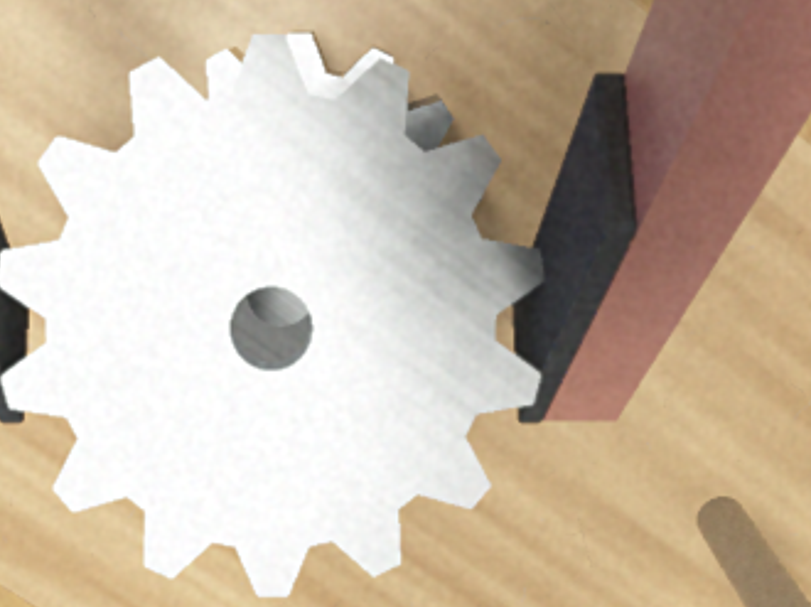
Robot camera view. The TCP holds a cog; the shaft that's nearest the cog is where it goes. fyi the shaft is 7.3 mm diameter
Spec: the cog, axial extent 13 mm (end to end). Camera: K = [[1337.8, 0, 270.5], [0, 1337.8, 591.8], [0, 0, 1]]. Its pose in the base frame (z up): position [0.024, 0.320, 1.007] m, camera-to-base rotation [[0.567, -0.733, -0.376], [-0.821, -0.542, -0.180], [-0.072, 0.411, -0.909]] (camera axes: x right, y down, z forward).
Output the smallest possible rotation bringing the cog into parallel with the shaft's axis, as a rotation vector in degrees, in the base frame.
[3, -11, 0]
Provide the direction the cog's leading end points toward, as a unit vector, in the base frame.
[-0.19, -0.05, -0.98]
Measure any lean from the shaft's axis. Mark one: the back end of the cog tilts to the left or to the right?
right
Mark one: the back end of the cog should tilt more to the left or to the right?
left
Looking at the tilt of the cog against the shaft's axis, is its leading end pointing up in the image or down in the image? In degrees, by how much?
10° down
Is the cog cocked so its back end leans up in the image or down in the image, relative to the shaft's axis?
Up
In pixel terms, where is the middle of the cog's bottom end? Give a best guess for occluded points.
x=271, y=322
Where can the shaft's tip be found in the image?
x=280, y=292
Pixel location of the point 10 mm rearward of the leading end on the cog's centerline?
x=271, y=327
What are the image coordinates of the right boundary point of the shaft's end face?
x=314, y=293
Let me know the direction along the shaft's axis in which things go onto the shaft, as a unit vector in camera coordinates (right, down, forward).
[0.07, -0.41, 0.91]
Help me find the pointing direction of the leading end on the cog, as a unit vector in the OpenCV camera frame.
[0.00, -0.24, 0.97]
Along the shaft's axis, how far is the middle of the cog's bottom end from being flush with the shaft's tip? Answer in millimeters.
Can't tell exactly from nearly end-on: about 1 to 16 mm. A look from the side would settle it.
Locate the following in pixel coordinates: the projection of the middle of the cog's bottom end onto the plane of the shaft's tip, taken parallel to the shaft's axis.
x=280, y=293
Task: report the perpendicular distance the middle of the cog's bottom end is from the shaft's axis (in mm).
0.1
